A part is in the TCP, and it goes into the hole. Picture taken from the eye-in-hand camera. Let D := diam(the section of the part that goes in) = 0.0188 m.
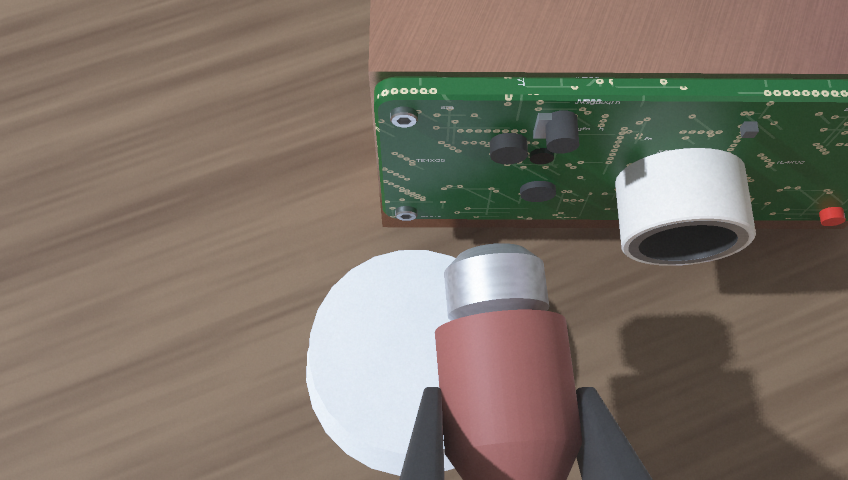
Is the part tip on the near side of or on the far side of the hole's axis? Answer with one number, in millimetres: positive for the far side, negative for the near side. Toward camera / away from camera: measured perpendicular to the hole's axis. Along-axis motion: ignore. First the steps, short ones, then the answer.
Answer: Tip at [492, 255], hole at [687, 243]
Gap along the axis ≈ 6.9 mm
Pushed straight in, it lands at [490, 221]
Its miss has a component of 37.8 px to the near side
Scale that way ≈ 1.91 px/mm
Offset = 37.8 / 1.91 = 19.8 mm
=> -19.8
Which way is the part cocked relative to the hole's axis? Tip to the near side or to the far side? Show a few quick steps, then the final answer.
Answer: Tip at [492, 255]
30 mm back along its center line: [509, 415]
If it were straight, that would be at [497, 414]
The difference has a component of 2.3 px to the far side
At about 1.26 px/mm, that's 2.3 / 1.26 = 1.8 mm
Its rear end leans asin(1.8 / 30) = 3° that way, so its tip points to the near side
=> Near side
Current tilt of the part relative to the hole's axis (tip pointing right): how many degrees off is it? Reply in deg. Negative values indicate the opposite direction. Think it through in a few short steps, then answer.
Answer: Tip at [492, 255]
30 mm back along its center line: [509, 415]
If it were straight, that would be at [497, 414]
The difference has a component of 11.2 px right
At about 5.65 px/mm, that's 11.2 / 5.65 = 2.0 mm
Its rear end leans asin(2.0 / 30) = 4° that way, so its tip points left
=> -4
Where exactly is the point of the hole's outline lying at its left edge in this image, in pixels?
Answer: [638, 247]
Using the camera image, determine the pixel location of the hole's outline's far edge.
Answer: [684, 260]
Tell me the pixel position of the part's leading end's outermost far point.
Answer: [496, 265]
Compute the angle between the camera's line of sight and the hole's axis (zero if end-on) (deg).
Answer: 69
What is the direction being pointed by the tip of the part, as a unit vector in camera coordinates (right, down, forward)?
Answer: [-0.08, -0.94, 0.33]
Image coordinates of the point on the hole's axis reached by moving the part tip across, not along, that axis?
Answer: [691, 275]
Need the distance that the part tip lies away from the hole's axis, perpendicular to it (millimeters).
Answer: 42.6
